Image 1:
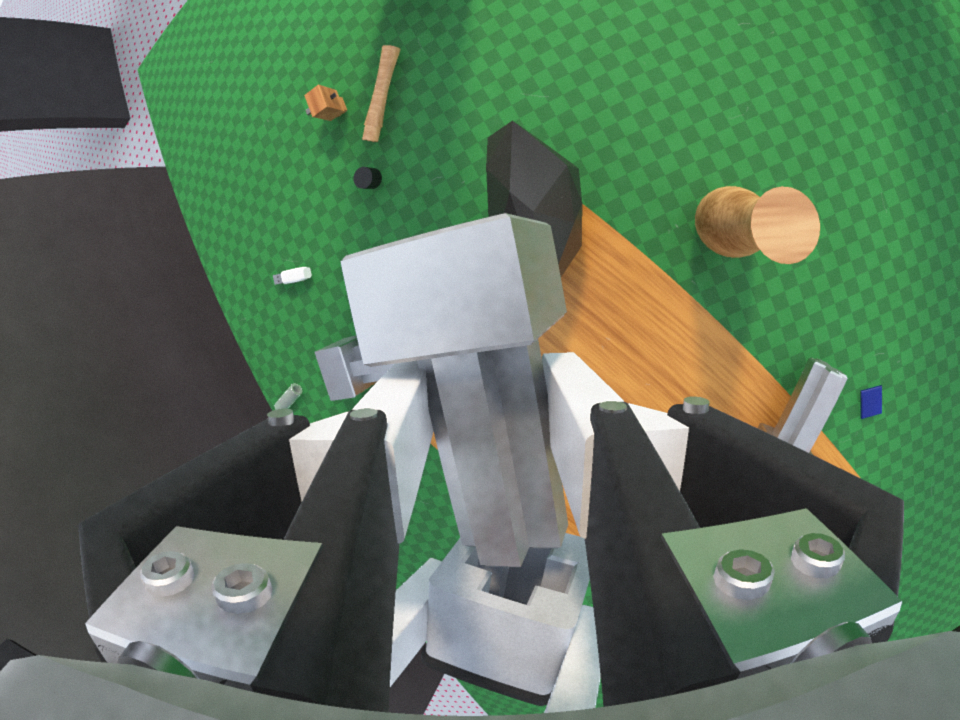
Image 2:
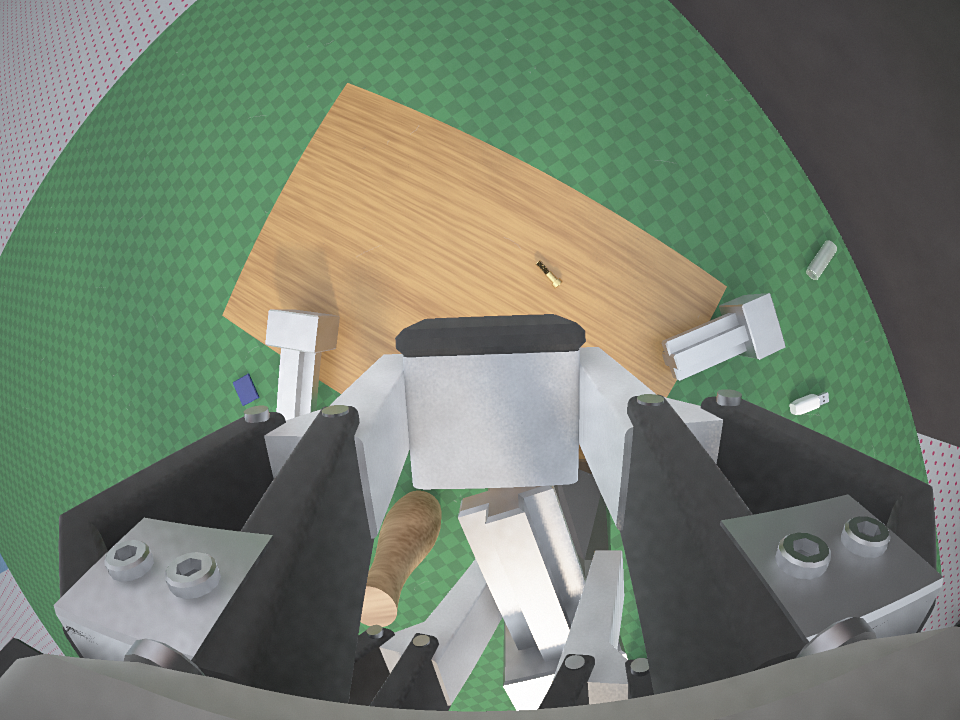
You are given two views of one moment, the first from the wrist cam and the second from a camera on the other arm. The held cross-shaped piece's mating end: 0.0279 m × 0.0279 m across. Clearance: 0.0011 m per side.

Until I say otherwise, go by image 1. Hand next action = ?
Tilt the held cross-shaped piece's tail end 18 deg to the right and 3 deg toward the viewer, pivoting on its tip. Move the held cross-shaped piece 3 mm to the right and 2 mm away from the viewer. Then push it straight in.

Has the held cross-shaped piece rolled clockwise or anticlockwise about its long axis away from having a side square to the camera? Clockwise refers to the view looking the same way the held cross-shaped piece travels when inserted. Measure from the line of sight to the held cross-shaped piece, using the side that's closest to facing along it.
clockwise

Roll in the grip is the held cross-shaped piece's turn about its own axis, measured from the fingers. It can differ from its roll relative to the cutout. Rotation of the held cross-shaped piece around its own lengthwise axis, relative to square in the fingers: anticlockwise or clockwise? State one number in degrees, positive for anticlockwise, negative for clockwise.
-20

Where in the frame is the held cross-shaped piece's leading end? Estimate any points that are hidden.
(516, 539)

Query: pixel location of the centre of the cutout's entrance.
(520, 563)

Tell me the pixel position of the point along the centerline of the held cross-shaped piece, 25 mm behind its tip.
(499, 459)

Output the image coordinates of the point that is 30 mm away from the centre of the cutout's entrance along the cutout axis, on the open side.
(536, 477)

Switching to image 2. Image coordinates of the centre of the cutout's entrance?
(494, 457)

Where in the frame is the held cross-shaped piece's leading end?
(503, 492)

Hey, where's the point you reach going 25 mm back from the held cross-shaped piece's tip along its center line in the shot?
(529, 559)

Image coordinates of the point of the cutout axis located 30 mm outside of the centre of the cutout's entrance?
(497, 547)

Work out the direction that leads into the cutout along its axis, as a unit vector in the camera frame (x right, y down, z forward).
[-0.04, -0.99, -0.15]

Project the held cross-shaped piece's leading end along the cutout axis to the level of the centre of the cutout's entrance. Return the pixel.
(502, 460)

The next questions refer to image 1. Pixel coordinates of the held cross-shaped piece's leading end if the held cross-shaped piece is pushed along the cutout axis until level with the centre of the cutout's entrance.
(511, 565)

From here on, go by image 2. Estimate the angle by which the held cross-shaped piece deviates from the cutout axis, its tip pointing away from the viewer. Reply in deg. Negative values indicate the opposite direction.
0

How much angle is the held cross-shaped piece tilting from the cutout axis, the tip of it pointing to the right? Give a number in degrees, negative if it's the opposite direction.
-18

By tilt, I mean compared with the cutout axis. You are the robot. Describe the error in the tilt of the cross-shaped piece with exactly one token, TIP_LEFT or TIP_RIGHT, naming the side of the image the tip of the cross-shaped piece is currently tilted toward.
TIP_LEFT
